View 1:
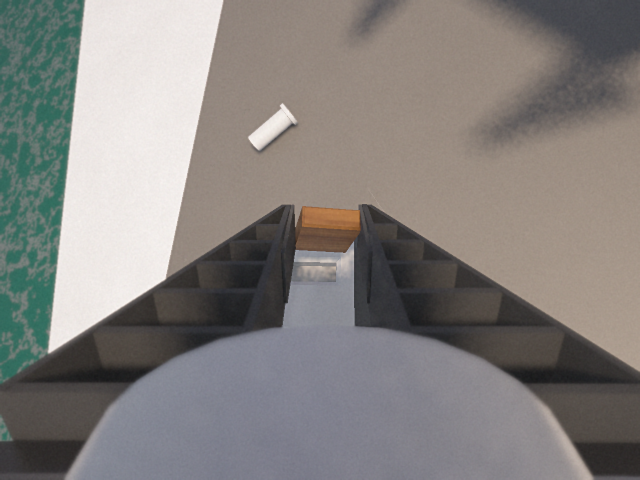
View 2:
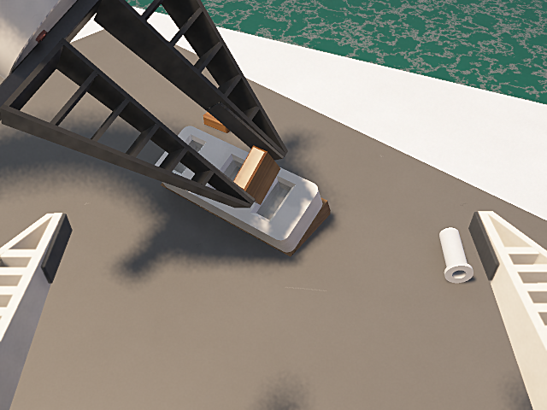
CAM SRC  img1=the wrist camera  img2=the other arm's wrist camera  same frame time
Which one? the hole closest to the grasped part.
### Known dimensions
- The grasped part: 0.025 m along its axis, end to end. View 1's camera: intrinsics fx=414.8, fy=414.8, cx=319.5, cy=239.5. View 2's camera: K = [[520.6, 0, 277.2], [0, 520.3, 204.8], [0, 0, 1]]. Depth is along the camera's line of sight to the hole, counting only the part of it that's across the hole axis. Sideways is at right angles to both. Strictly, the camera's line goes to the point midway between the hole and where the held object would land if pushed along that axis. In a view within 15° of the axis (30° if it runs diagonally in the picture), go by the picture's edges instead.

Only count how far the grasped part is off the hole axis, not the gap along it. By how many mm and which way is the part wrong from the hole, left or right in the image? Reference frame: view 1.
3.8 mm right

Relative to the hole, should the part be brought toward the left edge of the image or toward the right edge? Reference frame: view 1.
It should be brought toward the left edge.

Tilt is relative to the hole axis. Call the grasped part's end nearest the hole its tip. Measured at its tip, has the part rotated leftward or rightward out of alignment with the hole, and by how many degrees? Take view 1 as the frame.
Leftward, 11°

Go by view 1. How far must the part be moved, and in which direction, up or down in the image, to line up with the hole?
4.9 mm down

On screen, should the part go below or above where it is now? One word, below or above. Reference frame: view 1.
below

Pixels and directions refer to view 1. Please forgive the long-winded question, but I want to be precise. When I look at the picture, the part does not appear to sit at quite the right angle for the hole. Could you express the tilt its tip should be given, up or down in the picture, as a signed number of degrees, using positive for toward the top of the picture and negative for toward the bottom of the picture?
+4°

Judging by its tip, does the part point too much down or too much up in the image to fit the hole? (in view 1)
down

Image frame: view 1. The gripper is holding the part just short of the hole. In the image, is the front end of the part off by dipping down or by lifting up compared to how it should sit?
down
